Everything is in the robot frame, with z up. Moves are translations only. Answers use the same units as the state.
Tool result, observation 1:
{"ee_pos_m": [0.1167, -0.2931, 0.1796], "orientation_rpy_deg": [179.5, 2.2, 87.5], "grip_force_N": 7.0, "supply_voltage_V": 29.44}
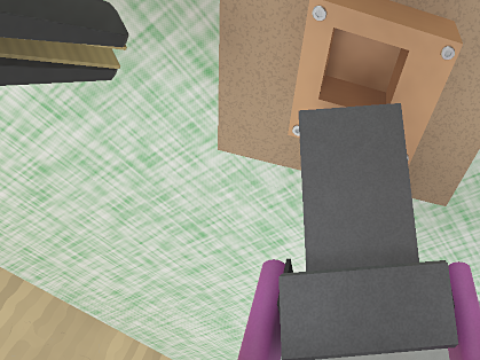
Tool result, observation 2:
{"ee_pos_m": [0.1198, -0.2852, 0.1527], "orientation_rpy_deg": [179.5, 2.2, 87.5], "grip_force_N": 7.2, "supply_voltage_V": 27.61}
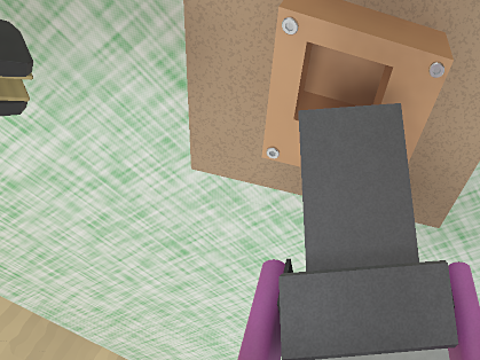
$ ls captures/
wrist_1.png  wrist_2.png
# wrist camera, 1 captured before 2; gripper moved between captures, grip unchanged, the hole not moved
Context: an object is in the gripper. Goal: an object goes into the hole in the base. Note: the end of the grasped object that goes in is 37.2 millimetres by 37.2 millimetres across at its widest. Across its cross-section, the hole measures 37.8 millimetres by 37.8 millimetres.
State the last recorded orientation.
[179.5, 2.2, 87.5]

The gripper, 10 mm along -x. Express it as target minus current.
[-0.0100, 0.0000, 0.0000]
